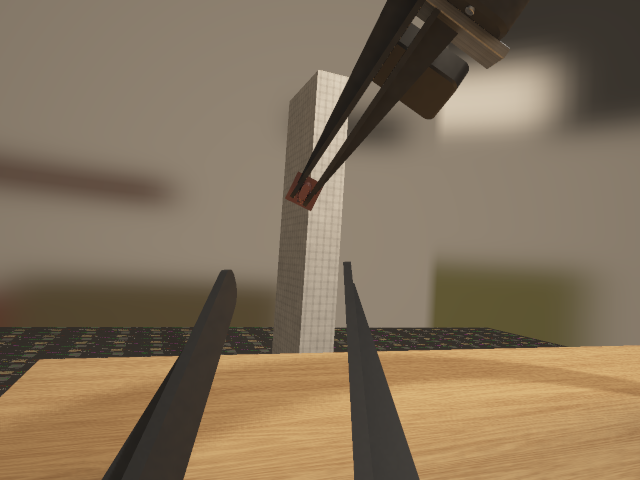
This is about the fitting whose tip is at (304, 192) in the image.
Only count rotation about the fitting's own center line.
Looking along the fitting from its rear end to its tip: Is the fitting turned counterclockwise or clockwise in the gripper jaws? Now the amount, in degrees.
Clockwise, 8°

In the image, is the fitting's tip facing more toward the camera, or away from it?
Toward
